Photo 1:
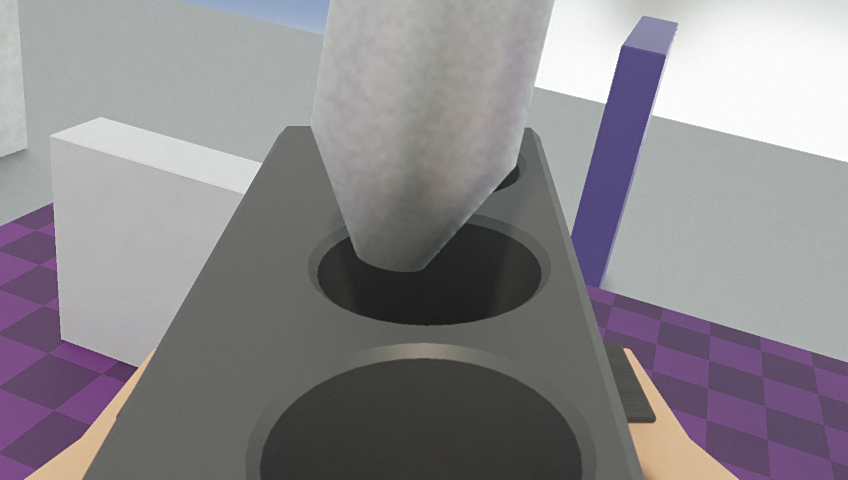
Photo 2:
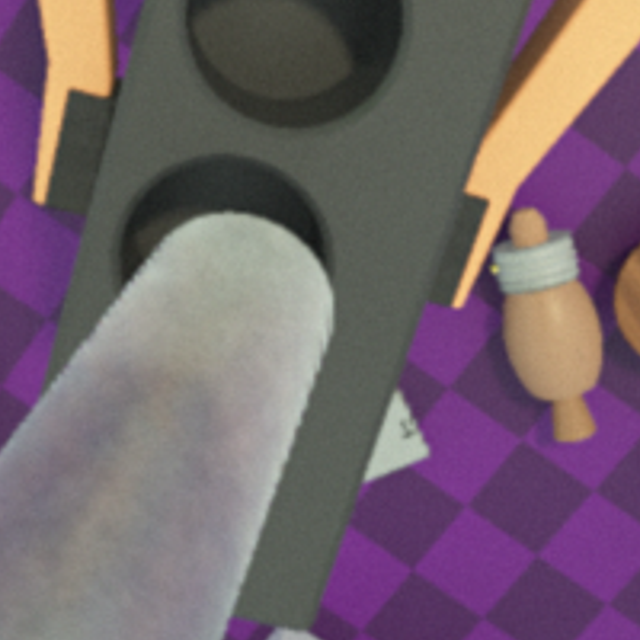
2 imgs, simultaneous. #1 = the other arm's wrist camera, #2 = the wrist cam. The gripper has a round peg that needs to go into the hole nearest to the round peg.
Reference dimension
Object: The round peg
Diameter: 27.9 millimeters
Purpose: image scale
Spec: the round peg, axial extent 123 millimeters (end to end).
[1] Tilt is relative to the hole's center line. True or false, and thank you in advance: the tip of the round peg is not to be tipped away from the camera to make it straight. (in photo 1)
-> False

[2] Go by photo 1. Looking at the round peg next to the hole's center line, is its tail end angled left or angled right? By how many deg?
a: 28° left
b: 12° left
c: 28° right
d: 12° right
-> d

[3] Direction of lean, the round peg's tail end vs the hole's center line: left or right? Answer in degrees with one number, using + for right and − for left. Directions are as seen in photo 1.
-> +12

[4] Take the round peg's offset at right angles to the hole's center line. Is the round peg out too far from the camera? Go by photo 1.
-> No
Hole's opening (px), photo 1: (429, 259)
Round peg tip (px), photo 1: (391, 258)
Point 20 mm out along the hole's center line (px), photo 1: (429, 126)
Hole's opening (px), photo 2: (223, 264)
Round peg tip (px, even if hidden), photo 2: (260, 261)
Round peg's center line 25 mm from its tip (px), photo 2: (223, 330)
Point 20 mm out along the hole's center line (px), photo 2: (223, 304)
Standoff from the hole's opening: 1 mm
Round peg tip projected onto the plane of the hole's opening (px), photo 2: (260, 259)
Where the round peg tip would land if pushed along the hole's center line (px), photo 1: (391, 267)

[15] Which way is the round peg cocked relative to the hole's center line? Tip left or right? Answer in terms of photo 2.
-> Right
